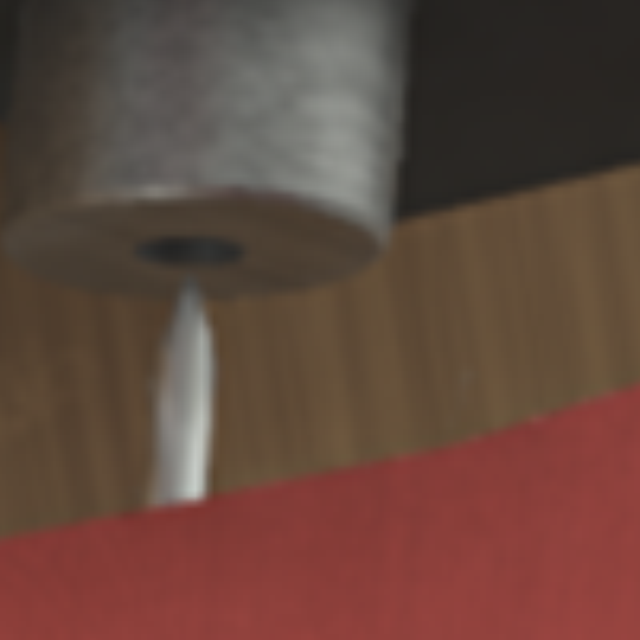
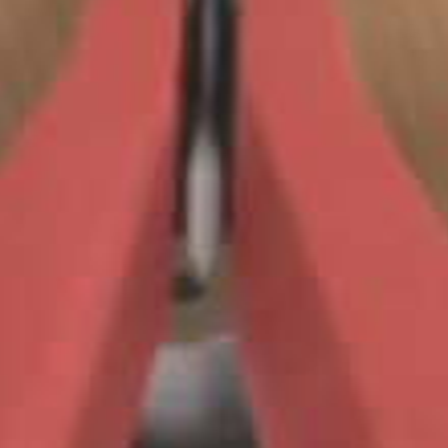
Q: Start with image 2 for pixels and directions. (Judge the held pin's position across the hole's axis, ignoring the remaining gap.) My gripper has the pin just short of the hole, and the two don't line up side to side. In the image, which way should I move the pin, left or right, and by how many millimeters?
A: Left, 1.8 mm
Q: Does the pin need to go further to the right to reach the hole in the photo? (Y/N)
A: N
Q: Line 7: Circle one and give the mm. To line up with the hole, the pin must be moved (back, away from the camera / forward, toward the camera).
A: Back, away from the camera, 2.2 mm
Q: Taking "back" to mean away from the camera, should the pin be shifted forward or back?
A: back
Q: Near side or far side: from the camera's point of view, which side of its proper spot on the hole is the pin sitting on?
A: Near side
